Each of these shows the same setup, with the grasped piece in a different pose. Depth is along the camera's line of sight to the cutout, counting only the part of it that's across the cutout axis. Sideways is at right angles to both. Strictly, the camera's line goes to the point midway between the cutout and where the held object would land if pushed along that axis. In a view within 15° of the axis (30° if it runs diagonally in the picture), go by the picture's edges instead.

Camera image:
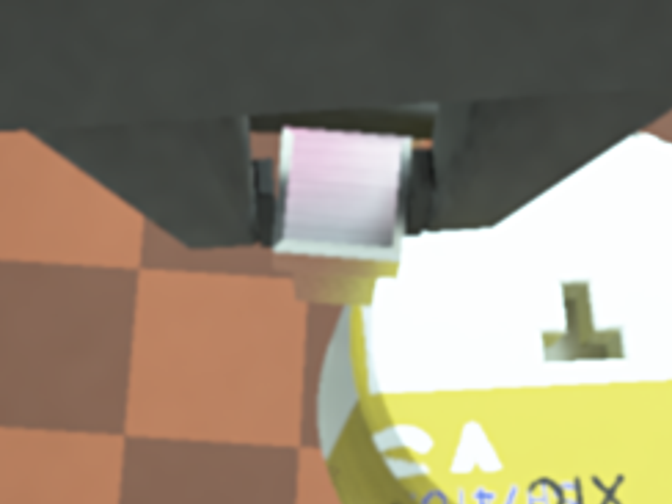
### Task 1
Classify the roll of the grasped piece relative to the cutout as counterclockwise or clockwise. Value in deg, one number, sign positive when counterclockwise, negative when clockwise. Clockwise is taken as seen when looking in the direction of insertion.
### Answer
-8.8

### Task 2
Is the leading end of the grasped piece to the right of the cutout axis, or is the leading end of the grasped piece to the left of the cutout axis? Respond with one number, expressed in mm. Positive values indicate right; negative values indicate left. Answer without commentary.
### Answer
-27

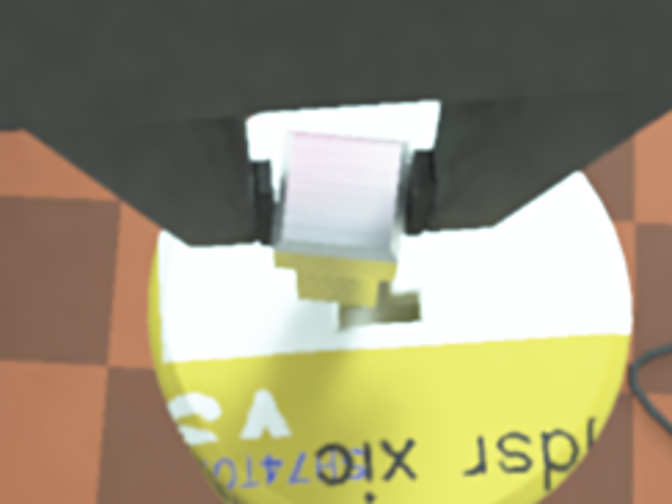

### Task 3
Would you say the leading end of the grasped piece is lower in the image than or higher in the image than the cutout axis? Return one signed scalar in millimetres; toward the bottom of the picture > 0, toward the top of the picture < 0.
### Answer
-2

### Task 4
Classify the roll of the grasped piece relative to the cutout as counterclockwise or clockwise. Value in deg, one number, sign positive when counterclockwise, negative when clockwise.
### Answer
-9.8

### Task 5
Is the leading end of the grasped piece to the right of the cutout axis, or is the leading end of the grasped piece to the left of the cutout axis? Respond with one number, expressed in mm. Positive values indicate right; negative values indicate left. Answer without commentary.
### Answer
-4

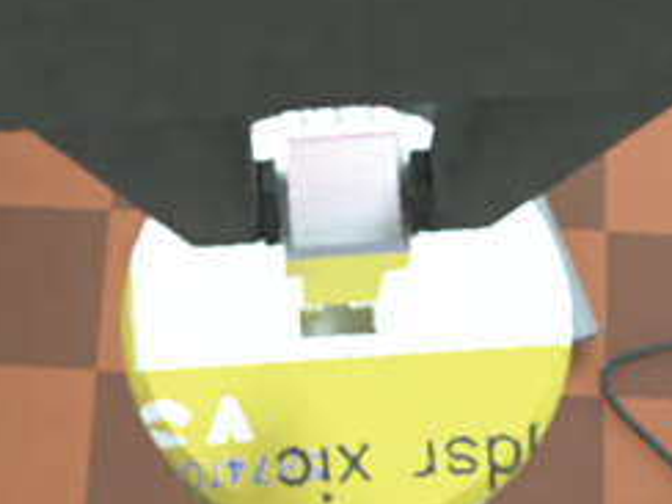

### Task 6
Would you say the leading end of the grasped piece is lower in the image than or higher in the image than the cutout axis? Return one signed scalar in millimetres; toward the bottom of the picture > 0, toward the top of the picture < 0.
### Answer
0

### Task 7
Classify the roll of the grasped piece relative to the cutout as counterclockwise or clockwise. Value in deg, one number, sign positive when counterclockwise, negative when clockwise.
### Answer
0.0

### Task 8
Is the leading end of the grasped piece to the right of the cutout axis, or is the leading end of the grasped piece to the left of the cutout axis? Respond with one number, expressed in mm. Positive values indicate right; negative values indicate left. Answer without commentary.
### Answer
0

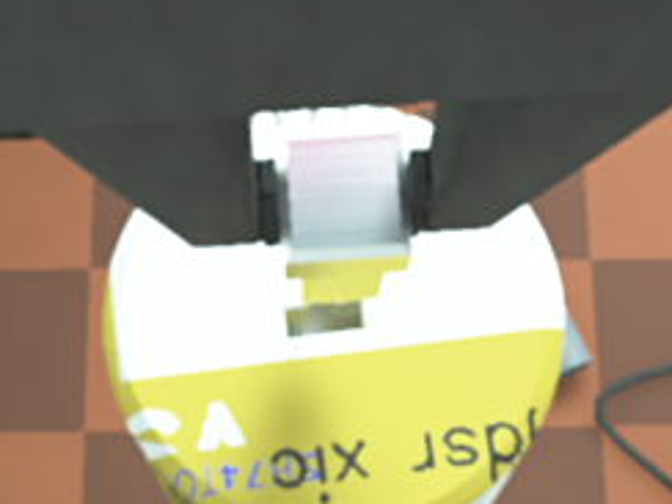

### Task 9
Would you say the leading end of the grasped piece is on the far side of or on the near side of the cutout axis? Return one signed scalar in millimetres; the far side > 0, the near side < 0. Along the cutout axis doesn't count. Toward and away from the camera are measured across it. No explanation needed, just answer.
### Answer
0

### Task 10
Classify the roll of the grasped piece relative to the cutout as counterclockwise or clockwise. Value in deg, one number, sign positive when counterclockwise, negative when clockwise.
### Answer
-3.6

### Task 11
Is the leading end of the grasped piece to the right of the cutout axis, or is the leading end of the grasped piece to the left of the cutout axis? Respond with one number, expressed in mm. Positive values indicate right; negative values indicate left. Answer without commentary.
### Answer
2

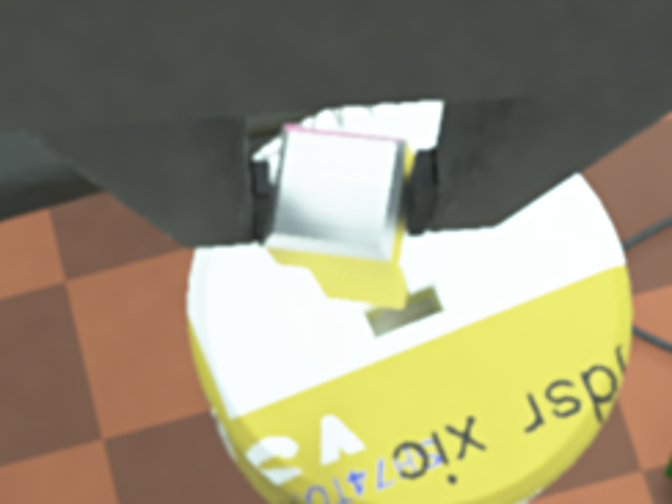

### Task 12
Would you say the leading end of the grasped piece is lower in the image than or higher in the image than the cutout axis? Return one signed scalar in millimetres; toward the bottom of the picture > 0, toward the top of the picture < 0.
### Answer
2

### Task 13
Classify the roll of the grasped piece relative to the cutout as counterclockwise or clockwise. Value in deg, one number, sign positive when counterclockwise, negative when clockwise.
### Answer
-31.3

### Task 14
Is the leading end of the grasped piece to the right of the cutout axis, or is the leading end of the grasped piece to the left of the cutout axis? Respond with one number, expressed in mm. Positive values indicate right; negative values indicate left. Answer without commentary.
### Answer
-4

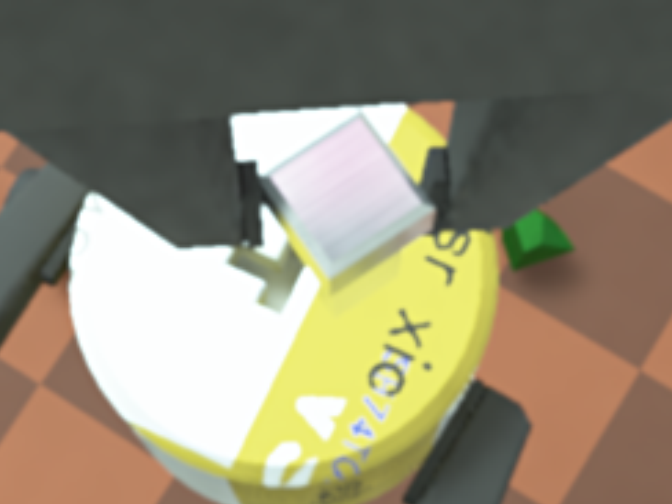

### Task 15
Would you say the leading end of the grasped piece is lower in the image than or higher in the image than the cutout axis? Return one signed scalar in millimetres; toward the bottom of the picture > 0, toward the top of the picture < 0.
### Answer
6

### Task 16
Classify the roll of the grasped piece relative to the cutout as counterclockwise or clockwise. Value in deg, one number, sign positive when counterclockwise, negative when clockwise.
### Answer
-30.4

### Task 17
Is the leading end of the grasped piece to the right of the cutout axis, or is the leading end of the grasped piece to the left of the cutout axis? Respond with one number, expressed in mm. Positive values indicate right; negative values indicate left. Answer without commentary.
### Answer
10
